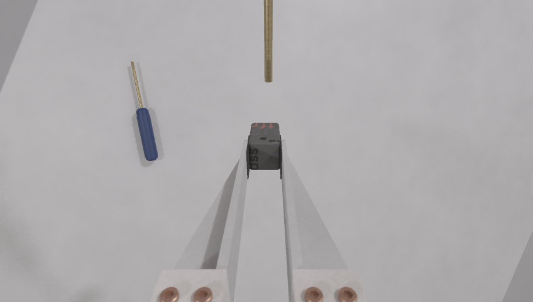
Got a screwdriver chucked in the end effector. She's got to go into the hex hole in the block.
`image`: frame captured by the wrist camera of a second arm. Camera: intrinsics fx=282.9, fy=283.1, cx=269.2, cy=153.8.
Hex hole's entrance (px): (262, 137)
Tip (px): (268, 81)
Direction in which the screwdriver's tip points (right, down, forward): [0.00, 0.88, 0.48]
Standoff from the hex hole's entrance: 29.8 mm
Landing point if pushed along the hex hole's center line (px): (268, 139)
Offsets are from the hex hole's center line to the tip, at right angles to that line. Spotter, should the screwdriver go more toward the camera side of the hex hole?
No
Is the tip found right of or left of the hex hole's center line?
Right
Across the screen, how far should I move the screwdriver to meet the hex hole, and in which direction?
2.9 mm to the left
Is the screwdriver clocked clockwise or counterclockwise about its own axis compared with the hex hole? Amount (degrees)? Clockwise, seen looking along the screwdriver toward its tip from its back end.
Can't tell exactly from this view: somewhere between 7° clockwise and 52° counterclockwise. A closer look or another angle would help.
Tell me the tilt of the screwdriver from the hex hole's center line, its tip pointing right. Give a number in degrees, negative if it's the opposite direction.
0
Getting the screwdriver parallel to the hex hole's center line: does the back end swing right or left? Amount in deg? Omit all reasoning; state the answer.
0°
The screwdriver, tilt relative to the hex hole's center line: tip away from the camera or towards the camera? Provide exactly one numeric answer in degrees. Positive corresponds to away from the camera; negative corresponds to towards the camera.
0
